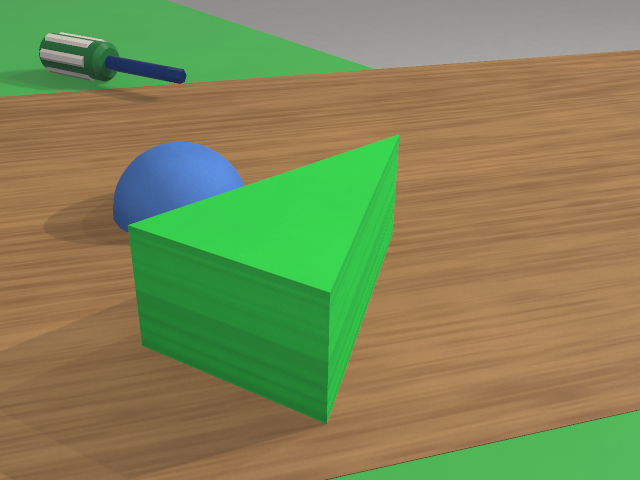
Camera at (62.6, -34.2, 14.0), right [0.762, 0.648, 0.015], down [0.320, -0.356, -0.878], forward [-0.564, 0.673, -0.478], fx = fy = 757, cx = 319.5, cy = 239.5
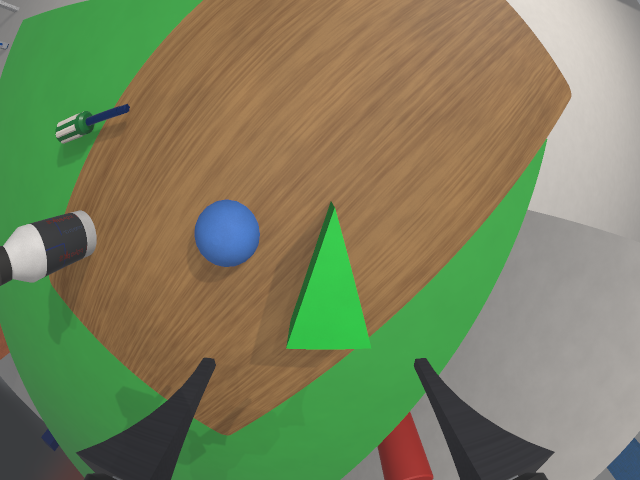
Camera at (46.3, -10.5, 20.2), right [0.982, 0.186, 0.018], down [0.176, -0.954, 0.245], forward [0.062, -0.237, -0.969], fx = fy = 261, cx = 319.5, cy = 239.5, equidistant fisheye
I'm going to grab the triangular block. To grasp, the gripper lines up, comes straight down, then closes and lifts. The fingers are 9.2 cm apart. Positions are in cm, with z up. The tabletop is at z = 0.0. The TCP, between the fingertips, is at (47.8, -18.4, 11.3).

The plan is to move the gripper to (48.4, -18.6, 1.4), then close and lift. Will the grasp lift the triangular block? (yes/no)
yes
